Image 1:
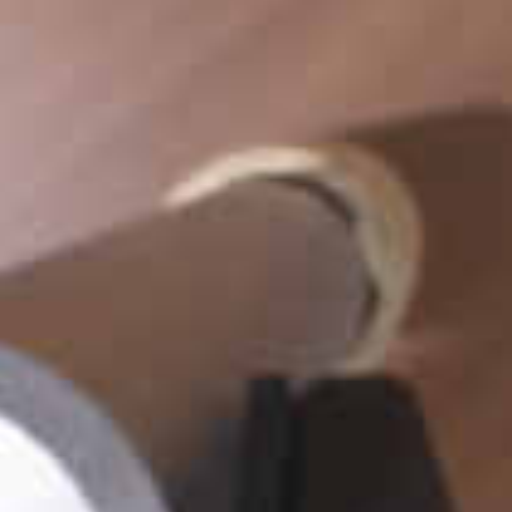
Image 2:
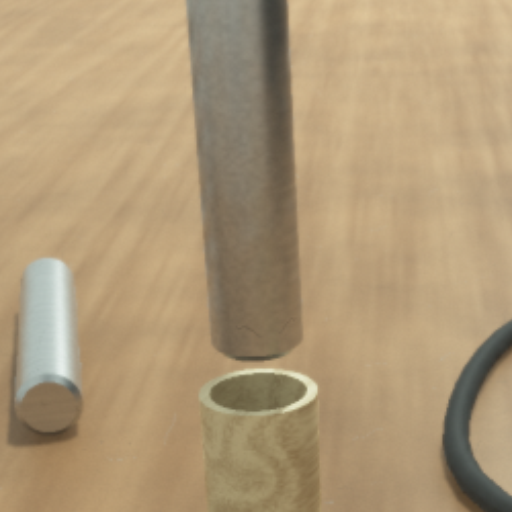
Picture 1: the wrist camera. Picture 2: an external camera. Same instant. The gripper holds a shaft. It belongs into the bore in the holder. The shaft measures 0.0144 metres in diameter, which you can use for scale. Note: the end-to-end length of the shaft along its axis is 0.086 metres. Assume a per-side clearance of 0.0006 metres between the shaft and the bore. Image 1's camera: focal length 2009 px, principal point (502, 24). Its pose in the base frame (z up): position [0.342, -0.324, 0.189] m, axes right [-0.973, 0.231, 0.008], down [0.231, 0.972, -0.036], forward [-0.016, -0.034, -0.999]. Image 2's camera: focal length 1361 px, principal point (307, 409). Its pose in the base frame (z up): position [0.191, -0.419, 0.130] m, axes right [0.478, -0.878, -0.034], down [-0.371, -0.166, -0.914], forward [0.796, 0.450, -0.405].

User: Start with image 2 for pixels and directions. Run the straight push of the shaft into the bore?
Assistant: Yes. It's lined up and straight, so slide it straight in.
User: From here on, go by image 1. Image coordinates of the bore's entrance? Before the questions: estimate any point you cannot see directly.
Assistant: (272, 281)
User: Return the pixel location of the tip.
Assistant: (260, 286)
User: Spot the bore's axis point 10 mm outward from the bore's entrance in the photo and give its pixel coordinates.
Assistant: (256, 295)
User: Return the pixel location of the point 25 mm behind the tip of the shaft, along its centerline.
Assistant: (211, 331)
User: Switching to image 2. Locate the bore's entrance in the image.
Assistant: (258, 391)
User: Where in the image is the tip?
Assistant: (257, 347)
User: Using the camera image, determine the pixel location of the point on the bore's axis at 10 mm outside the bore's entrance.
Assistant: (255, 332)
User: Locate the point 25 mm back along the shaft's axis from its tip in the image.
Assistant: (248, 190)
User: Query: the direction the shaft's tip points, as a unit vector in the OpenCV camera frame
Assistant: [0.04, 0.91, 0.41]
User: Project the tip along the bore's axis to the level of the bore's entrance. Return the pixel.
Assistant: (259, 391)
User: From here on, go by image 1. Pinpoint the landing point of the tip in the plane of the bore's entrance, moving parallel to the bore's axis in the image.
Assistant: (272, 277)
